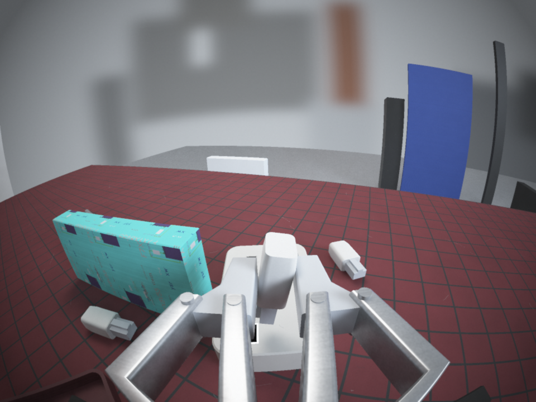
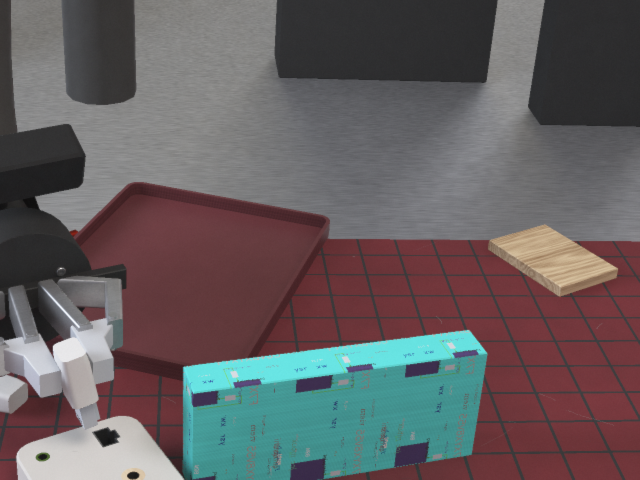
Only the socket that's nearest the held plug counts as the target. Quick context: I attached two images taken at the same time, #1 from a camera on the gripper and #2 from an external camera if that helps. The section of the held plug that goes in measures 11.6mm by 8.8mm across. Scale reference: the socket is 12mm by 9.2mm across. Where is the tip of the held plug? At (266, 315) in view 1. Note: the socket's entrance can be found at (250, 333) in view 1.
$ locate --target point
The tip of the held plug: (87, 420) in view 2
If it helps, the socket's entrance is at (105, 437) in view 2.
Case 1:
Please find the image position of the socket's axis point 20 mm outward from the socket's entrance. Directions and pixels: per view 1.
(246, 309)
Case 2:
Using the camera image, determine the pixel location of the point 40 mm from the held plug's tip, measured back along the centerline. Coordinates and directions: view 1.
(280, 249)
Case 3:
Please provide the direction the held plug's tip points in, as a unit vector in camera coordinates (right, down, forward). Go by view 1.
[-0.13, 0.91, 0.39]
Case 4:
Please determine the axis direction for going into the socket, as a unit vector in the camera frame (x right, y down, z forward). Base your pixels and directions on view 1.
[0.03, 0.92, 0.38]
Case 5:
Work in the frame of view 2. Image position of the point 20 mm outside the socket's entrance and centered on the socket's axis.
(104, 403)
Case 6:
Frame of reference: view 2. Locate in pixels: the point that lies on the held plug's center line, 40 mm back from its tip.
(70, 353)
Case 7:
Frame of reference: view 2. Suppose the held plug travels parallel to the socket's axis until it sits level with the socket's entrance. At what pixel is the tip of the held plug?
(88, 444)
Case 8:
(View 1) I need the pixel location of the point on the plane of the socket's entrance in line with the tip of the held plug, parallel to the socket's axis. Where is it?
(267, 330)
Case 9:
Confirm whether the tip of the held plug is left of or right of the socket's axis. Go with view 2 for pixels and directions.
left
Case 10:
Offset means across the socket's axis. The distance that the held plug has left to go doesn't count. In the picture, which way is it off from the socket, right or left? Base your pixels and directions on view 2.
left
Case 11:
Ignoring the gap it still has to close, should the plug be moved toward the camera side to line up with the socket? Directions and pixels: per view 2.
No
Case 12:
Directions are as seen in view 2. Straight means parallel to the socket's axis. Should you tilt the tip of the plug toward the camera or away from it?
toward
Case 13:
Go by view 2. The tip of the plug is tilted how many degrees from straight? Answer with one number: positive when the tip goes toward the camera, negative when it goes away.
-2.4°
